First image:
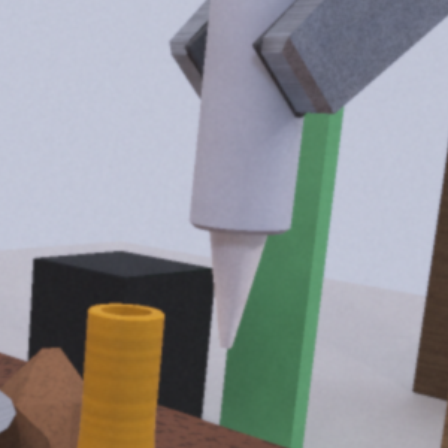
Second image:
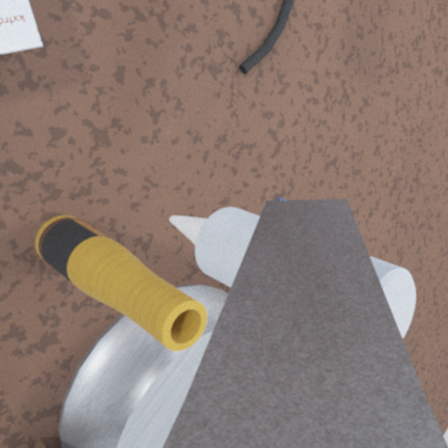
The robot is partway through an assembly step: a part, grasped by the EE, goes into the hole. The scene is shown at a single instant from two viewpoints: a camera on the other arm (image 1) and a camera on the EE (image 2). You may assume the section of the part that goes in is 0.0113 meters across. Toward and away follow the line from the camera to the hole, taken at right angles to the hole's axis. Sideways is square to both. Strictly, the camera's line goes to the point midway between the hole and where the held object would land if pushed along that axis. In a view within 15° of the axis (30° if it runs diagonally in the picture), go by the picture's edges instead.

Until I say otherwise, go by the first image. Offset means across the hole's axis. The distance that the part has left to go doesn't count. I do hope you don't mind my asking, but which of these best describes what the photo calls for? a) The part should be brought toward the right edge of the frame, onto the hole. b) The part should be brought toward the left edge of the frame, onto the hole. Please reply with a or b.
b
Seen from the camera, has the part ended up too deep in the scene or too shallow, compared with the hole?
Too shallow
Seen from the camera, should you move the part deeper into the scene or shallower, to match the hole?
Deeper
